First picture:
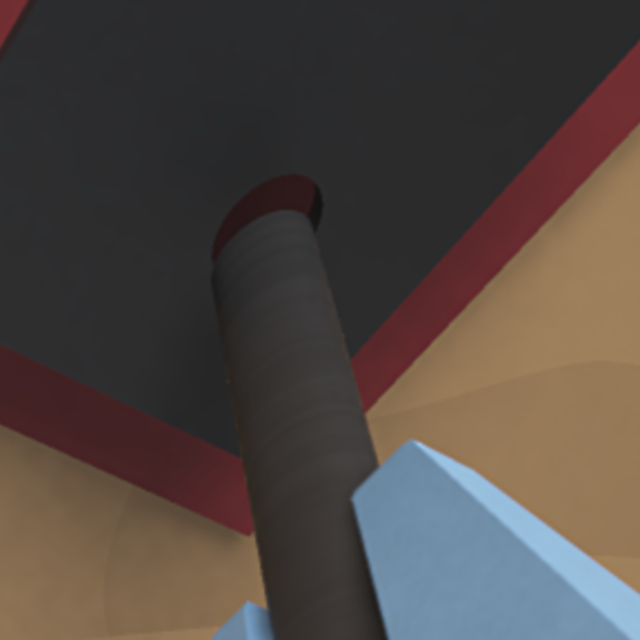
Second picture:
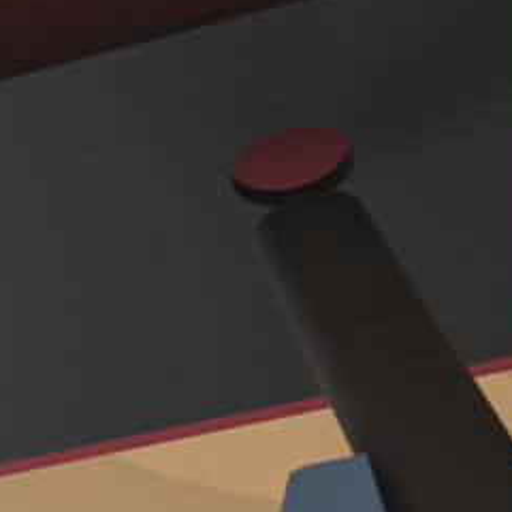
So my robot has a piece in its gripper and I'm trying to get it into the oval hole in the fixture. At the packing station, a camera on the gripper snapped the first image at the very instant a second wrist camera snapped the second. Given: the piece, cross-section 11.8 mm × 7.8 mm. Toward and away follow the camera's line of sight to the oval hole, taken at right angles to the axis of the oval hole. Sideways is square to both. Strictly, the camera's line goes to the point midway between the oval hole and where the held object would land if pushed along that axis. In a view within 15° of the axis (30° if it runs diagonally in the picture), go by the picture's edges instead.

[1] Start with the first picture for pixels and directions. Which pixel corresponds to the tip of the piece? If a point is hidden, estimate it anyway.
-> (261, 259)
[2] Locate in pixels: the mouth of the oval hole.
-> (266, 232)
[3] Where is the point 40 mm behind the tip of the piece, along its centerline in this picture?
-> (330, 568)
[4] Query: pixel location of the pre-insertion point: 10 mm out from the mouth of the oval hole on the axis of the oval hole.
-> (288, 280)
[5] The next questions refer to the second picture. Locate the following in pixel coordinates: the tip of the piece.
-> (308, 226)
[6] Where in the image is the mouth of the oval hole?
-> (292, 167)
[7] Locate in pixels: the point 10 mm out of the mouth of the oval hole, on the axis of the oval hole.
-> (306, 214)
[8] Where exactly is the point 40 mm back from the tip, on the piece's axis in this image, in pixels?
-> (446, 475)
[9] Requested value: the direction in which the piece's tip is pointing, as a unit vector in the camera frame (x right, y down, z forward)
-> [-0.12, -0.61, 0.79]
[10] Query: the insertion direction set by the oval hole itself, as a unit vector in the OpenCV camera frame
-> [0.00, -0.64, 0.77]
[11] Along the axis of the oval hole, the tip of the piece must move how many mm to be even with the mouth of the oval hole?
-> 8.0 mm
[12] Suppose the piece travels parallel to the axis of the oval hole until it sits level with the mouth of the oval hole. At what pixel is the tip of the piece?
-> (297, 187)
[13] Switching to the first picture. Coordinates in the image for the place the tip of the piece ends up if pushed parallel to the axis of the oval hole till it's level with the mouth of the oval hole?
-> (245, 221)
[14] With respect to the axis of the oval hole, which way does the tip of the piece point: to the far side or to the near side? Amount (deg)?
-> near side, 4 degrees
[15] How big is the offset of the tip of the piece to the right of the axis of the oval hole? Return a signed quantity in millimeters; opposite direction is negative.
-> -1.5
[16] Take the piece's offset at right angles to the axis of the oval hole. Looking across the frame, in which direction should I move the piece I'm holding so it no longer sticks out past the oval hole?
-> To the right.
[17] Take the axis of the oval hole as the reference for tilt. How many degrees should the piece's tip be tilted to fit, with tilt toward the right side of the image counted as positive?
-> -6°
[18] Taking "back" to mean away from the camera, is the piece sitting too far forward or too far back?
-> too far forward
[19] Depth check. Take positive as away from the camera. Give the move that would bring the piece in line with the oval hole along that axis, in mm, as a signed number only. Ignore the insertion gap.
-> +2.2
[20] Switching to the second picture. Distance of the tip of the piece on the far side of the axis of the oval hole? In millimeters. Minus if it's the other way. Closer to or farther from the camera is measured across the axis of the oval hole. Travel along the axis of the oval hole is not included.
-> 2.7
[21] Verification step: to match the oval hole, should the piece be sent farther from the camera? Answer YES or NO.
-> NO
